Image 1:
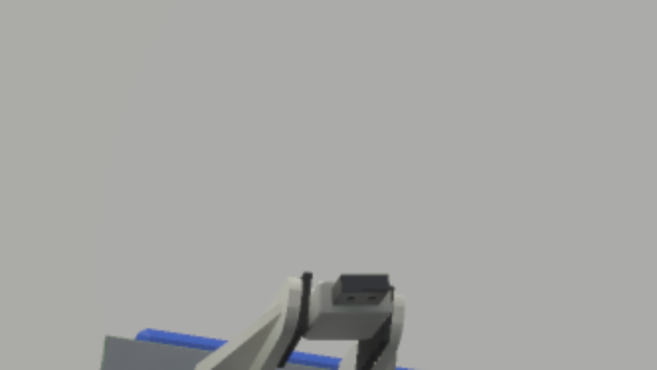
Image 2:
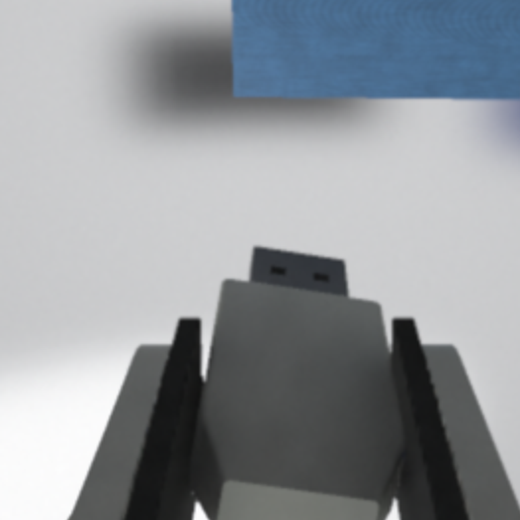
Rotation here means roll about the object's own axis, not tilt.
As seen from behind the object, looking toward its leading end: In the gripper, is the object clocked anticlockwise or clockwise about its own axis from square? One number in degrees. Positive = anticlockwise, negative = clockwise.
-9.9

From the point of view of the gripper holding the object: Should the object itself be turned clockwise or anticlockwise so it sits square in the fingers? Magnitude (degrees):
anticlockwise, 9.9°

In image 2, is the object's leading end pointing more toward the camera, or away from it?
away

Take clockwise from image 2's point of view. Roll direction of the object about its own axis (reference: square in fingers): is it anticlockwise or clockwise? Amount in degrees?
clockwise, 9.9°
